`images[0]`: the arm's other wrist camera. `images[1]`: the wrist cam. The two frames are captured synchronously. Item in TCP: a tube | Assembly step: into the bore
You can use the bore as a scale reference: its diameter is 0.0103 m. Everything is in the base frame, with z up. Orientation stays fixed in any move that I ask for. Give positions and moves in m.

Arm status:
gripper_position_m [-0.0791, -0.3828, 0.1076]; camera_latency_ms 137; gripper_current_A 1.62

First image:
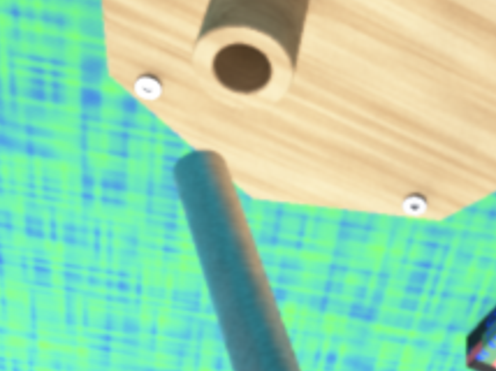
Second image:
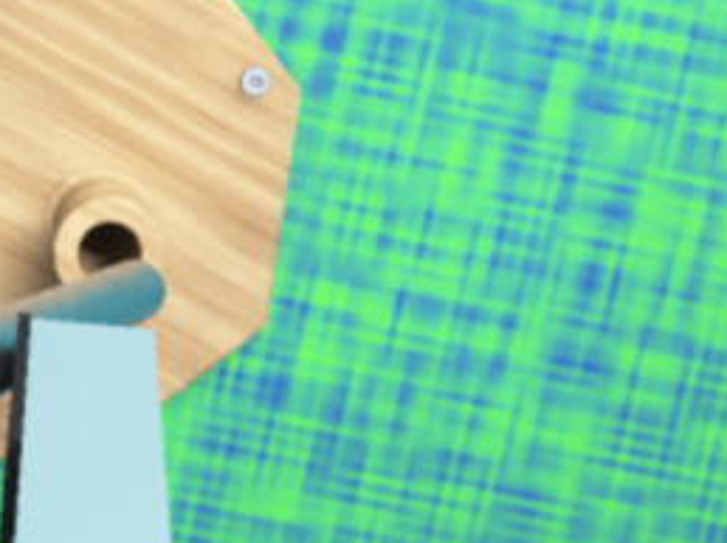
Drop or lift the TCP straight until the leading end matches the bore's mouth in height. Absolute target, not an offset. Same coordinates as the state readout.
[-0.0791, -0.3828, 0.0810]

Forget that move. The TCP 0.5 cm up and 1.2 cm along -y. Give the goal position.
[-0.0791, -0.3948, 0.1126]
